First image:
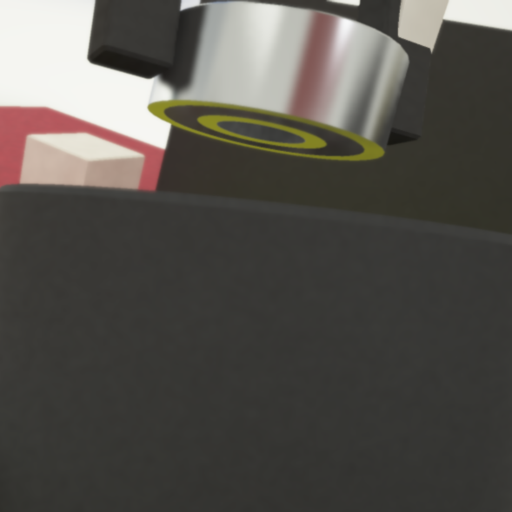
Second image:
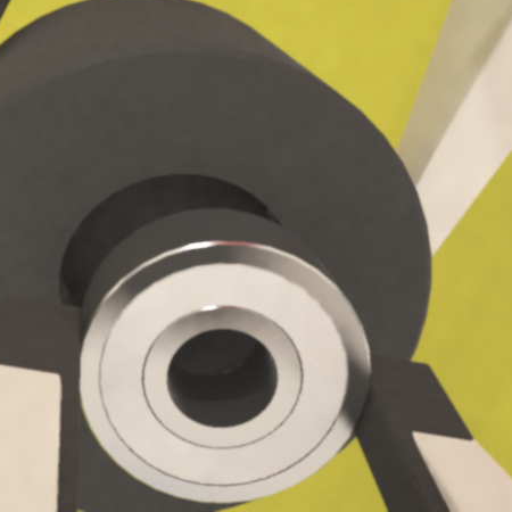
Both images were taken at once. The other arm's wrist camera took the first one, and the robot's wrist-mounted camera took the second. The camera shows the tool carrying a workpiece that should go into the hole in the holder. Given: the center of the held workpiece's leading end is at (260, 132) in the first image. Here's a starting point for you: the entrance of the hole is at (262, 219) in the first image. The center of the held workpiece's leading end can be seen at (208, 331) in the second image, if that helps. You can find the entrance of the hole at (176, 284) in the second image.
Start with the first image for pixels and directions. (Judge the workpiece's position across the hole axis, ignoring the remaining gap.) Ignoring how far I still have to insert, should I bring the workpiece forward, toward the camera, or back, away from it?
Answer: I should bring it back.

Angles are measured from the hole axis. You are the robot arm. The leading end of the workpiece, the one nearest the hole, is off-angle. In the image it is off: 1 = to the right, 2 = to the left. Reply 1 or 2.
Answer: 2

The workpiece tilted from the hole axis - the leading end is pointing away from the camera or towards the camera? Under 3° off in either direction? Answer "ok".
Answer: ok

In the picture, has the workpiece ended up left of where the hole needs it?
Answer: Yes

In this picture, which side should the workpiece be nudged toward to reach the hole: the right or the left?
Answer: It should be nudged toward the right.
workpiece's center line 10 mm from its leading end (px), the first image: (276, 67)
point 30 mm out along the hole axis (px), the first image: (288, 24)
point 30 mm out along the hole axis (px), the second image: (215, 404)
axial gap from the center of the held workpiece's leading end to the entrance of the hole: 13 mm
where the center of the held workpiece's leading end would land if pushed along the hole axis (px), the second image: (192, 286)
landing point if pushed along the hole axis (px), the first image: (248, 217)

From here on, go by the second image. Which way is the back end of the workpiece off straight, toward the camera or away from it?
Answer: Toward the camera, by 6°.

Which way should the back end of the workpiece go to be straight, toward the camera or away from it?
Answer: Away from the camera, by 6°.

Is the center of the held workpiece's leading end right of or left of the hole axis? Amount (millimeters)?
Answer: 2 mm right
